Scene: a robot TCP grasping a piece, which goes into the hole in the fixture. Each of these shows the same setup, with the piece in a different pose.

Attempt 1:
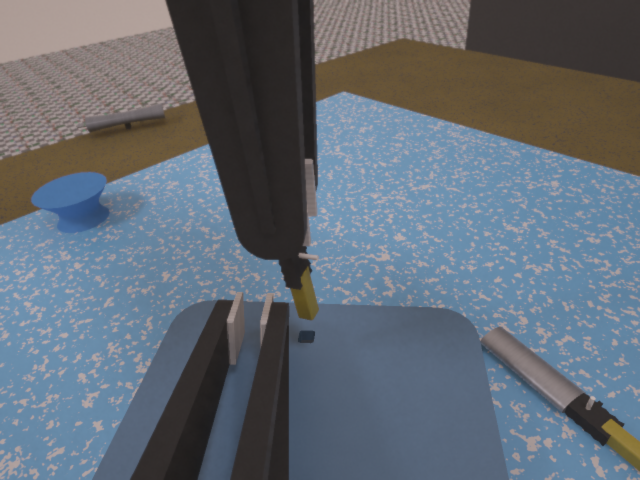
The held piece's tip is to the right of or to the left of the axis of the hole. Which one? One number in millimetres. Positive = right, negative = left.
1.7
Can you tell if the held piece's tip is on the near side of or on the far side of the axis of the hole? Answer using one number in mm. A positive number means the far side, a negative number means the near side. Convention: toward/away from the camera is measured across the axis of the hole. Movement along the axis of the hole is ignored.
-6.3
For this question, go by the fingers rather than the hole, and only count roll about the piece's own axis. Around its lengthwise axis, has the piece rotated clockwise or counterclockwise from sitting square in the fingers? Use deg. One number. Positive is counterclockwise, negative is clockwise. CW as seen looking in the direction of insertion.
-17
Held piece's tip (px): [308, 313]

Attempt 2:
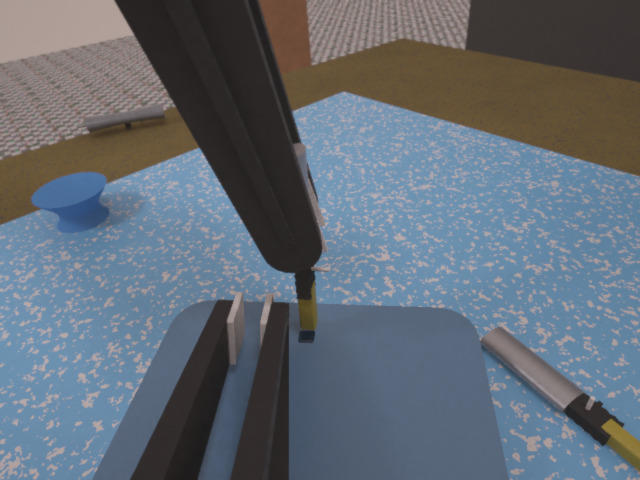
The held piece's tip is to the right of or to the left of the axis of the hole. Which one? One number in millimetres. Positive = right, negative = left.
1.4
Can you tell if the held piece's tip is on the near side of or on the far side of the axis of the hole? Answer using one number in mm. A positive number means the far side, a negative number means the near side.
0.8
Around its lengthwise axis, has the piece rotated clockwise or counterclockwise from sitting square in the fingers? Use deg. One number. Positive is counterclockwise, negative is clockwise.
-13
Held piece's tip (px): [309, 324]

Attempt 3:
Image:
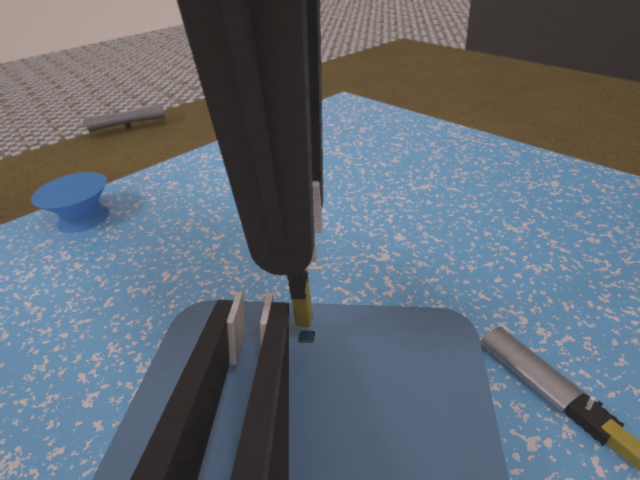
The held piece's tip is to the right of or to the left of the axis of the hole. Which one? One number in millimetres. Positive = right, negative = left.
0.0
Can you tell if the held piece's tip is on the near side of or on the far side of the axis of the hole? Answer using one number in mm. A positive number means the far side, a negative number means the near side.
0.0
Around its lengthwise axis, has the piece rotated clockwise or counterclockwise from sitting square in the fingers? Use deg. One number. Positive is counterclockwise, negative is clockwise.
0
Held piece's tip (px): [304, 321]

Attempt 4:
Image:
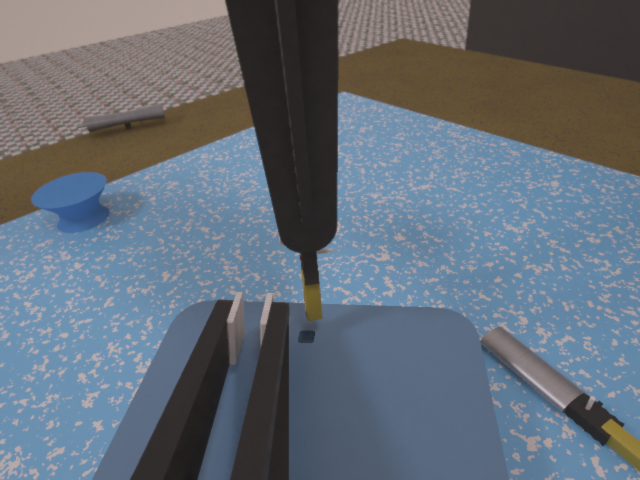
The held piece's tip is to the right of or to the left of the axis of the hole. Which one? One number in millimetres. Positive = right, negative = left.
3.3
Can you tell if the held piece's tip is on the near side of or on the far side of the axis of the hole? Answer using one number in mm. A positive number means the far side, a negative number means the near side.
1.6
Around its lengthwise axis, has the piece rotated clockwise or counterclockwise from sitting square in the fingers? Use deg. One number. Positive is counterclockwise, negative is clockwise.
0
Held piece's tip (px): [314, 316]

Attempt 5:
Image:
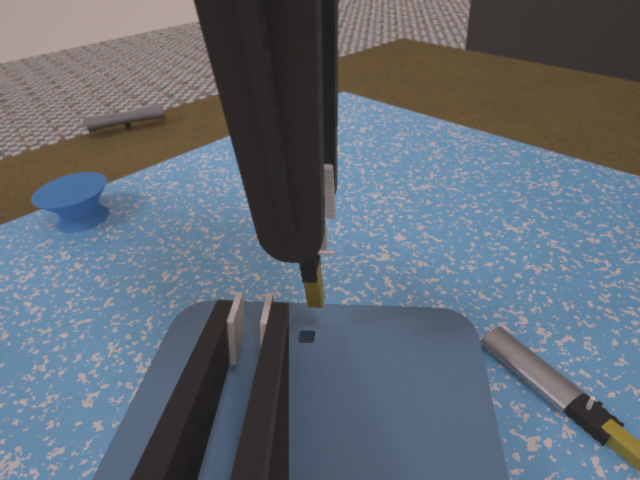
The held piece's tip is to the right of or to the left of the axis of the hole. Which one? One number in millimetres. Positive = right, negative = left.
4.5
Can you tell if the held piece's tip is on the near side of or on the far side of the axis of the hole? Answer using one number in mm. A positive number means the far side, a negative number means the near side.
2.5
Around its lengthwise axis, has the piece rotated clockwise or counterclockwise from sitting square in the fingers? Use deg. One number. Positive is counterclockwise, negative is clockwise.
0
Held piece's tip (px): [316, 301]

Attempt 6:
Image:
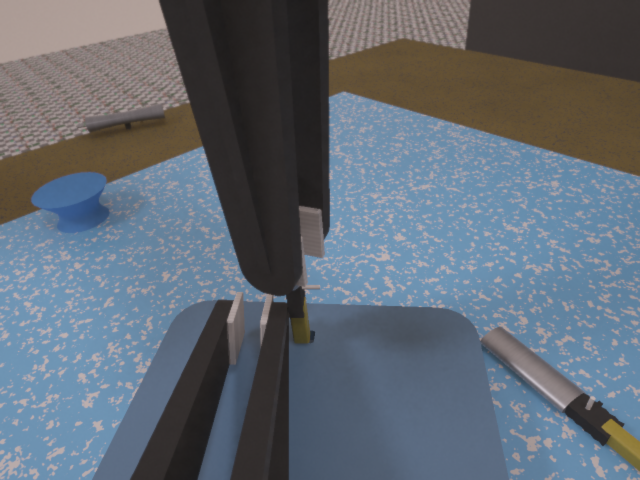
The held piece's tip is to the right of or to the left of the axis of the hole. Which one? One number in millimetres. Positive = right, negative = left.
-1.4
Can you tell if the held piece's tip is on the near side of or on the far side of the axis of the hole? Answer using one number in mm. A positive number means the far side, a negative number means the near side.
-1.1
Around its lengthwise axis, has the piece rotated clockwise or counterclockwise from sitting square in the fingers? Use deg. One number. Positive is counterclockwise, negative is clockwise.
19
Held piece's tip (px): [302, 337]

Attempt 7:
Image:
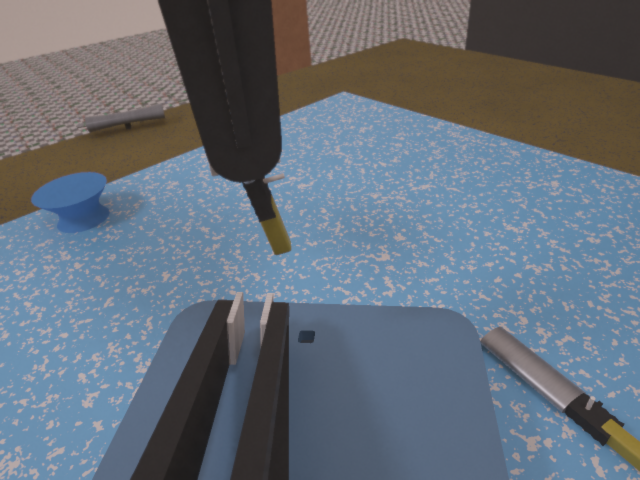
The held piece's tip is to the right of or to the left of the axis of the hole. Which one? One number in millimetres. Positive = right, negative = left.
-3.2
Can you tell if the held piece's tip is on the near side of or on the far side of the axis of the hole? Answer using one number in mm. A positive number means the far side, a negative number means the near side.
1.0
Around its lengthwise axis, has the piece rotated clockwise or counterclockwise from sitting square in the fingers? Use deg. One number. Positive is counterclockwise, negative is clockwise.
-11
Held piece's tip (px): [282, 247]

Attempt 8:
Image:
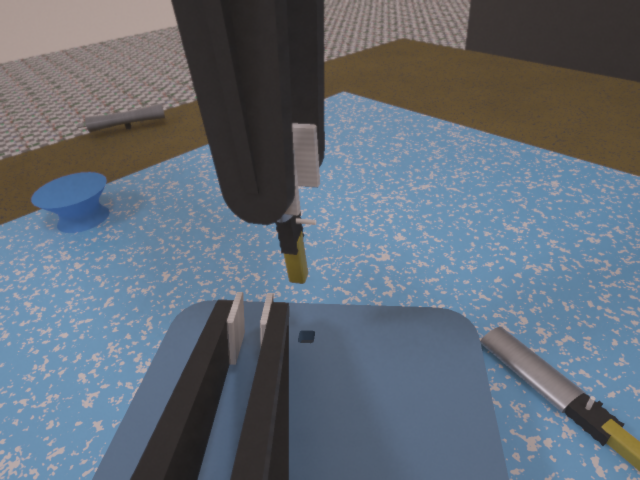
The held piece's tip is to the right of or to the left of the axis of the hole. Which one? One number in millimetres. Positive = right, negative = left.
0.1
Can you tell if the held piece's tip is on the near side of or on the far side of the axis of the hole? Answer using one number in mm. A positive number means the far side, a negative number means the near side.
1.2
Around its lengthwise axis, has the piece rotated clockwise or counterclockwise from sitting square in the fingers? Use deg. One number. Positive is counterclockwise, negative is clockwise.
4
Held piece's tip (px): [298, 277]
